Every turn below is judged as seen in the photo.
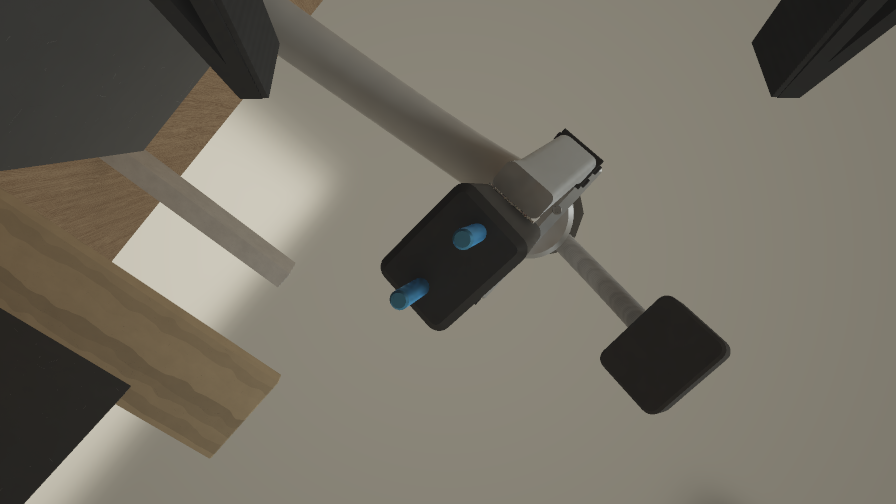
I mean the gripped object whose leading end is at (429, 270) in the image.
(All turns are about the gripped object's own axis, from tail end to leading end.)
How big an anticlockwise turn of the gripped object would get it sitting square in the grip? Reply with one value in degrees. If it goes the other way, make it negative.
5
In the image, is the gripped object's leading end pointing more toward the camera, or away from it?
Toward
